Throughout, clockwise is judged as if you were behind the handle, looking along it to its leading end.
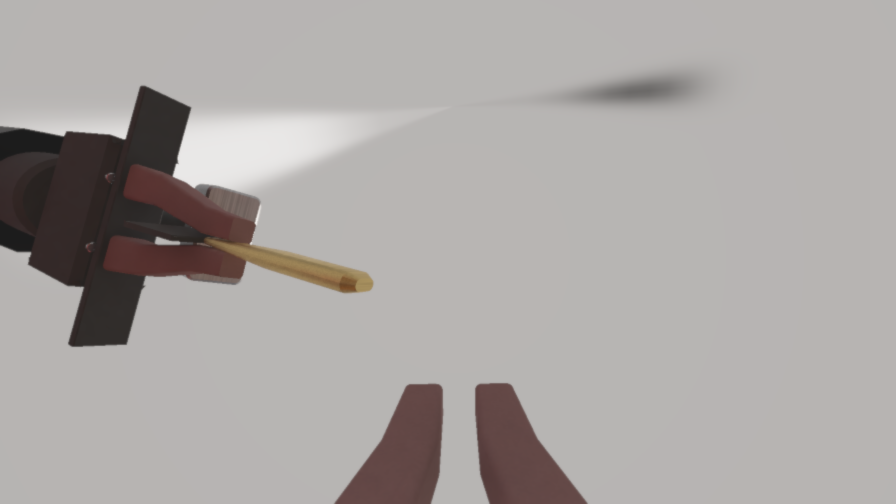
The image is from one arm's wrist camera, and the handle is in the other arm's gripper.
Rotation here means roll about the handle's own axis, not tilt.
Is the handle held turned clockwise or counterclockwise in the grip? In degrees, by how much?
7 degrees clockwise
